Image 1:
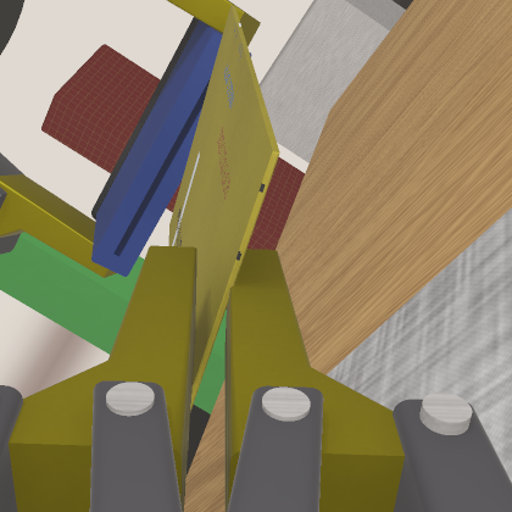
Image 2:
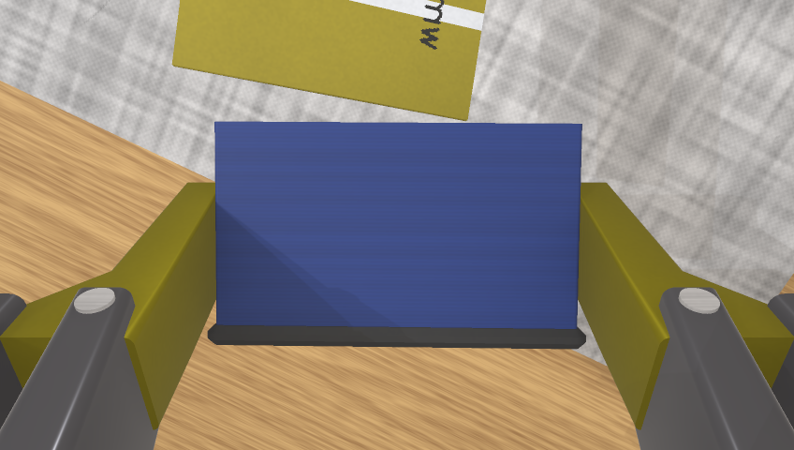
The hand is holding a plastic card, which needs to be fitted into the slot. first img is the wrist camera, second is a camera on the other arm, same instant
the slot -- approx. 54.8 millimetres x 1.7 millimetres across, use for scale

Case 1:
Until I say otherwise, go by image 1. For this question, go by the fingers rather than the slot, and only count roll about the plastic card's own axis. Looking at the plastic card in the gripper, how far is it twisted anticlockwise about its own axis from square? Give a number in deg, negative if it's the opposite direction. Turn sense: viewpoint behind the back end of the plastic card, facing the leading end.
-14

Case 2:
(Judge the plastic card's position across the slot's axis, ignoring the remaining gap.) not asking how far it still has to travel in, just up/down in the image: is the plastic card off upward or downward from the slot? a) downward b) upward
b

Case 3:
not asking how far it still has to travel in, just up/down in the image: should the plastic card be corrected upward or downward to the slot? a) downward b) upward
a

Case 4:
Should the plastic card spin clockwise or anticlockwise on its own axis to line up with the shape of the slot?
Clockwise

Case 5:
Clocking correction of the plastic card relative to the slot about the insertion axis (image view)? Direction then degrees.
CW 15 deg

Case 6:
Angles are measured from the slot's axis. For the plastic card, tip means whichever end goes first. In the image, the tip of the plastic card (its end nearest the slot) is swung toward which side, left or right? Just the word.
right

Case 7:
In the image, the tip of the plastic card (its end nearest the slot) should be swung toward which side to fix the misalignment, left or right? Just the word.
left

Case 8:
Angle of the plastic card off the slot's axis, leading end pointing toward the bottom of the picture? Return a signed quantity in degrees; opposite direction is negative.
-7

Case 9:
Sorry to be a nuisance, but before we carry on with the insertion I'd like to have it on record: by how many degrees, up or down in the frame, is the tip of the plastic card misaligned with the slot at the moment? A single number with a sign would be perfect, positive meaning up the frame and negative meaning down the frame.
+7°
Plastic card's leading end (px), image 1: x=199, y=123
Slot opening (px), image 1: x=167, y=162
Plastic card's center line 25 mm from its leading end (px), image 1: x=202, y=164
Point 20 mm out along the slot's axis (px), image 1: x=172, y=185
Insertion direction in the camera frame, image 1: [-0.10, -0.41, 0.90]
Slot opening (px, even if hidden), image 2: x=397, y=125
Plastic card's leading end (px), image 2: x=328, y=95
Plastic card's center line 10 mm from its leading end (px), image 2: x=336, y=40
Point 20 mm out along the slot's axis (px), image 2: x=398, y=12
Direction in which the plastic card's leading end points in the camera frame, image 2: [-0.15, 0.99, 0.05]
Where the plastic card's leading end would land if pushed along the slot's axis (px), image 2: x=328, y=126
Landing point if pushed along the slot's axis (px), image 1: x=197, y=118
